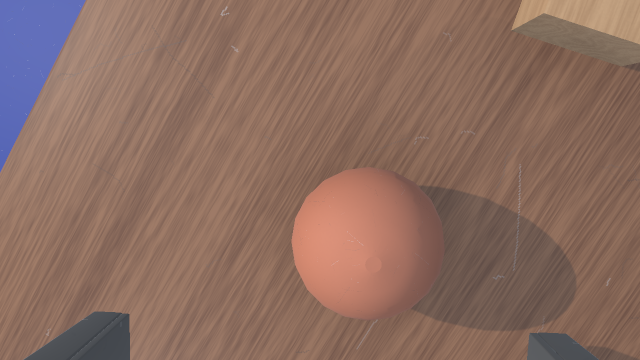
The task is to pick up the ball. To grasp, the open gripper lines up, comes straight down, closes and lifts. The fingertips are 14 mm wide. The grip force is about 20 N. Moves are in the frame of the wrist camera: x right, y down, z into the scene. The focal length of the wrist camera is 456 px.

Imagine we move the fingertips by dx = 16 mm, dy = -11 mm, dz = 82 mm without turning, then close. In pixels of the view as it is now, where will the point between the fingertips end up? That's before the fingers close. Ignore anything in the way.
(363, 250)

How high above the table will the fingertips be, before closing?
38 mm

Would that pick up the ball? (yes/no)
yes
